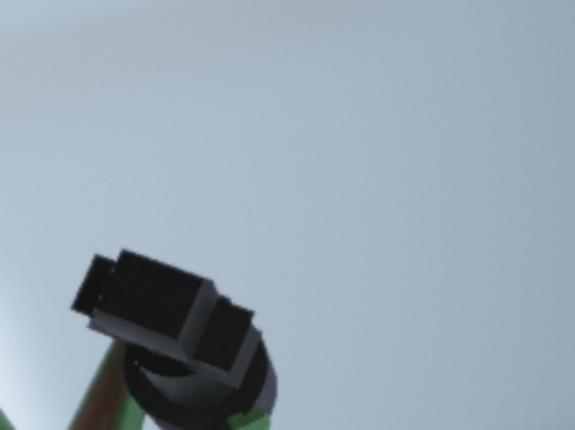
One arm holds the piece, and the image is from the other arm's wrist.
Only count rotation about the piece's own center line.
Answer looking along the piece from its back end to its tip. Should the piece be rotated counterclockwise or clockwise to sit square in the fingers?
counterclockwise
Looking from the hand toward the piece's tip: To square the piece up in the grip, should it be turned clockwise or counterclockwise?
counterclockwise
